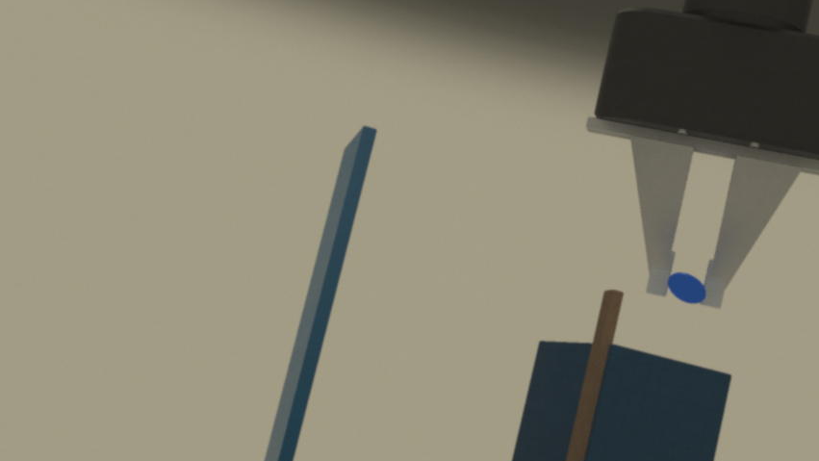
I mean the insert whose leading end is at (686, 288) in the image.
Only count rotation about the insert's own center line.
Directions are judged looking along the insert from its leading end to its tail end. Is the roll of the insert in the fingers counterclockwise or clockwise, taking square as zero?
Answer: clockwise
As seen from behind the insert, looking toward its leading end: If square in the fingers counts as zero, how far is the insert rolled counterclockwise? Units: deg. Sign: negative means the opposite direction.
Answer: 19
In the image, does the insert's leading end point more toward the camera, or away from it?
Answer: toward
